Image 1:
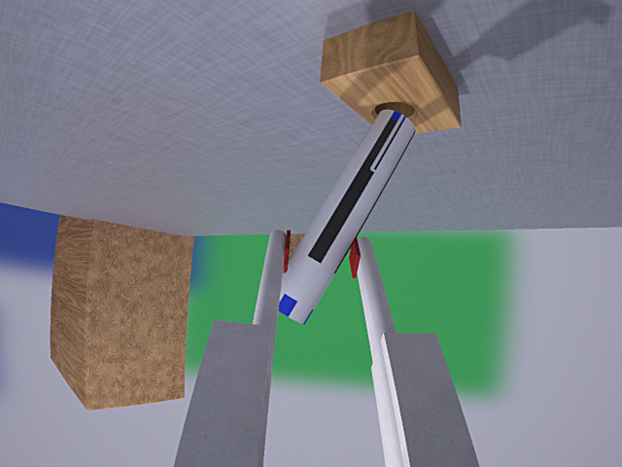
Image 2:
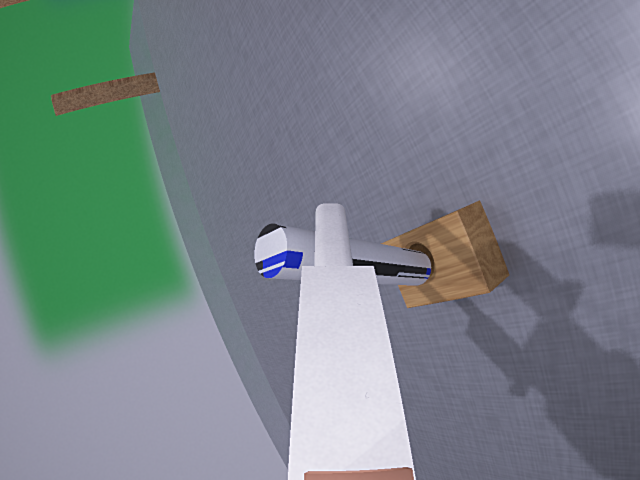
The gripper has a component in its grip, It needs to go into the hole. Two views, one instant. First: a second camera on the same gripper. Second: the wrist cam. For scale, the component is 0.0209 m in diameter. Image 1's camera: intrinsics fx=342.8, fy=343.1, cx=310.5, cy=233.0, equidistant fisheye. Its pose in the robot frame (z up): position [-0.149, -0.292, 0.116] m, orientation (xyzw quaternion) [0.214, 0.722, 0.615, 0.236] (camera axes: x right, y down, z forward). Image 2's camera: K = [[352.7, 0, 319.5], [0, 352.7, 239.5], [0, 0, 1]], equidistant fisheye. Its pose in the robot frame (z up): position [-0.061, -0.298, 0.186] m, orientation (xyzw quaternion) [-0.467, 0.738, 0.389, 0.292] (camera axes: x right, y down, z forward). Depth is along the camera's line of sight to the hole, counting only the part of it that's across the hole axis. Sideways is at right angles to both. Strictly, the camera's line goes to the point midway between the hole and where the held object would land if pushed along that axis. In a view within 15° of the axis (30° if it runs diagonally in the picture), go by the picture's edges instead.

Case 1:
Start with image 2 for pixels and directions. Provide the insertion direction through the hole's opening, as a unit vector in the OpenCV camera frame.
[0.80, -0.30, 0.53]
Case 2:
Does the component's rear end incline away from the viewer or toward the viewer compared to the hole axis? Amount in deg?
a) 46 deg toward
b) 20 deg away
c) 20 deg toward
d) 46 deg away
c
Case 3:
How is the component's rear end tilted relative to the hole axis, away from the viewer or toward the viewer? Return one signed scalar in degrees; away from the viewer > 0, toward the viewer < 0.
-20
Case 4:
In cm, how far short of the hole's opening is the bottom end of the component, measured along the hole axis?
0.82 cm
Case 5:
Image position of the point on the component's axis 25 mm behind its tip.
[393, 265]
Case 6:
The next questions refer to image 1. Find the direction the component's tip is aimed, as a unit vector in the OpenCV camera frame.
[0.52, -0.85, 0.14]
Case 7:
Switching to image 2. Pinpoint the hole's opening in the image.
[418, 260]
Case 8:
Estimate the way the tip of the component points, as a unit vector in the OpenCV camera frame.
[0.71, 0.12, 0.69]
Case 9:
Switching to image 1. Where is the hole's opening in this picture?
[394, 113]
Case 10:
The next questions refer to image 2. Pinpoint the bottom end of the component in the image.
[416, 268]
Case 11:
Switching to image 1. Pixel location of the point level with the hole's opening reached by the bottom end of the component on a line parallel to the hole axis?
[396, 109]
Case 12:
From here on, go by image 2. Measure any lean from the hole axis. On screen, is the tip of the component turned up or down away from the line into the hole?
down
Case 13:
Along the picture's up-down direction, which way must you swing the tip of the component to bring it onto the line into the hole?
Upward
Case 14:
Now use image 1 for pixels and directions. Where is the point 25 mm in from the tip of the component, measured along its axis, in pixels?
[374, 161]
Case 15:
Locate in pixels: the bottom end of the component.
[396, 123]
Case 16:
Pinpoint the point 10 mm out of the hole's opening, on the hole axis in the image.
[395, 130]
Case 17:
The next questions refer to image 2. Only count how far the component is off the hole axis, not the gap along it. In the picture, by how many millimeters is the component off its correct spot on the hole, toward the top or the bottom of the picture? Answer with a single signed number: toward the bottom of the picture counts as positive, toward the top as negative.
+3.3 mm
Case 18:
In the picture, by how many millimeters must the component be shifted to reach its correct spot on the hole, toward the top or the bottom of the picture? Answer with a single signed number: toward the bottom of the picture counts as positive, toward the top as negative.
-3.3 mm
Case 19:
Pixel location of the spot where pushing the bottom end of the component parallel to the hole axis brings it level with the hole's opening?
[424, 263]
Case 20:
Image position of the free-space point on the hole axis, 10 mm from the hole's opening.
[408, 266]
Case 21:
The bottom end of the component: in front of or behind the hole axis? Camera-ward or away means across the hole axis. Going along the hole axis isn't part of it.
in front
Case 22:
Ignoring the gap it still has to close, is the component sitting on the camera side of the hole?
Yes
